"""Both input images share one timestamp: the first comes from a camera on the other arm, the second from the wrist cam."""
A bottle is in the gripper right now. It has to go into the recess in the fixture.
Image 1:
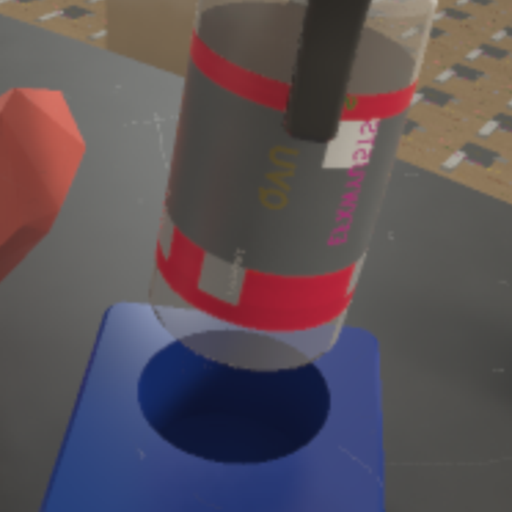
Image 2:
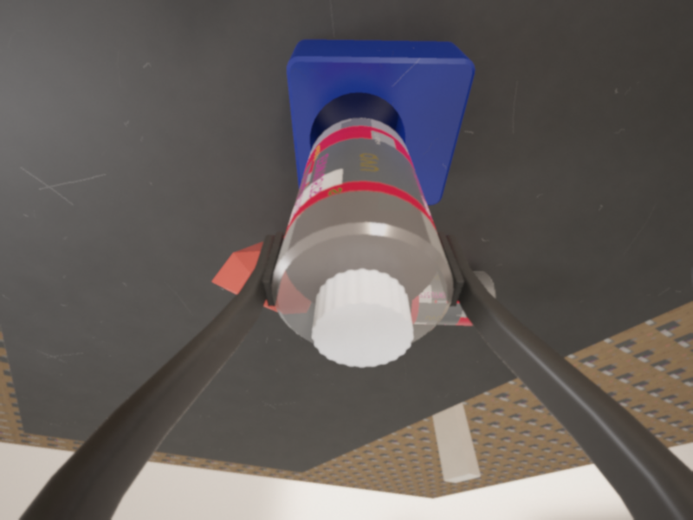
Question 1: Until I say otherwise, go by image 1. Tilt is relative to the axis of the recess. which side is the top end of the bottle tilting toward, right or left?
right
